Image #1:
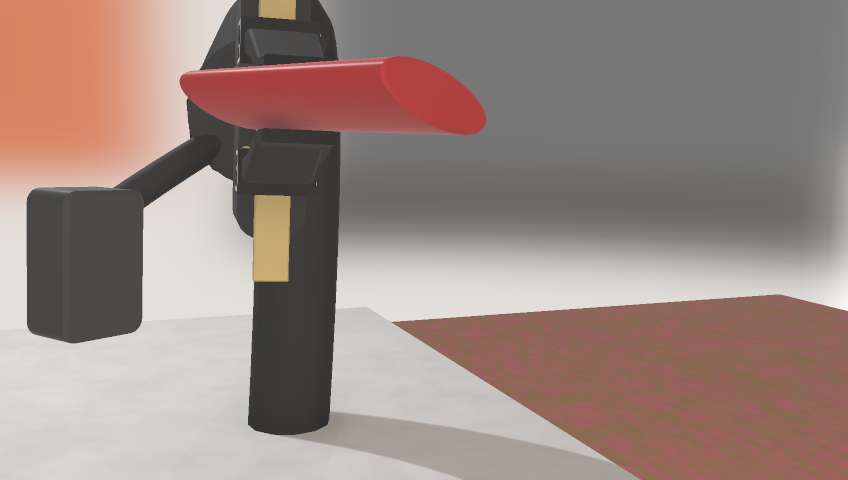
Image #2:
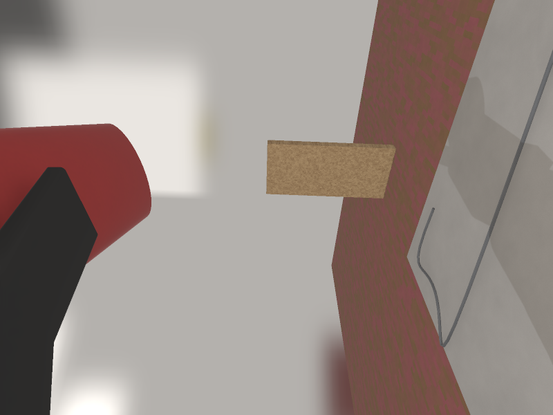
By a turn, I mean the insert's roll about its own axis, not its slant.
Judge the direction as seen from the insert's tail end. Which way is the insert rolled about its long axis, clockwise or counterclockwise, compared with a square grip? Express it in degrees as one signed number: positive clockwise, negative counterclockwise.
-17.1
